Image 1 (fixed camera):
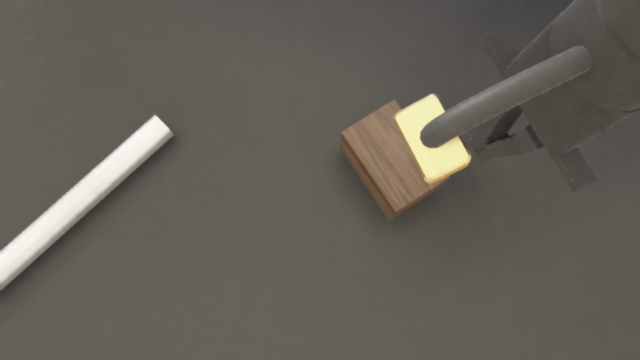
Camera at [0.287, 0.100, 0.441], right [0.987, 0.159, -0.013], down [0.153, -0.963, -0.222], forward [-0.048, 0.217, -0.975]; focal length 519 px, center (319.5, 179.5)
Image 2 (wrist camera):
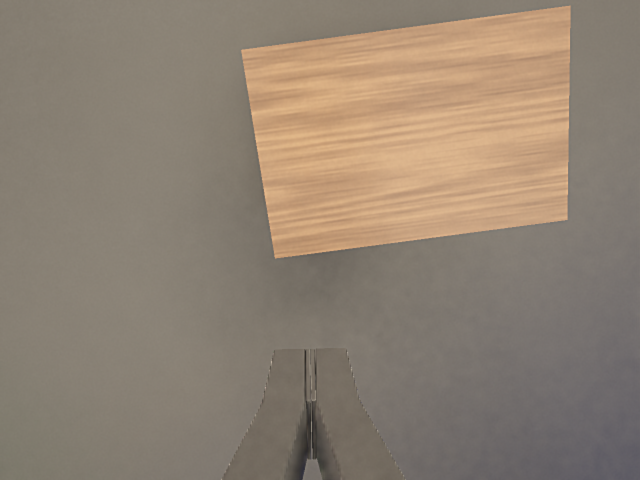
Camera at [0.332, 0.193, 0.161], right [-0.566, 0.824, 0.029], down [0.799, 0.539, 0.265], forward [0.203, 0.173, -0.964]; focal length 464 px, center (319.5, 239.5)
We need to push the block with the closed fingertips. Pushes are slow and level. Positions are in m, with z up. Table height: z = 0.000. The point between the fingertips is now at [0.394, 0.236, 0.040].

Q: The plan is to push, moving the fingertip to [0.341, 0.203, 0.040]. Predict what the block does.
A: It slides, and turns clockwise by about 30° (seen from above).

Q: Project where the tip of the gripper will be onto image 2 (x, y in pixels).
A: [322, 162]
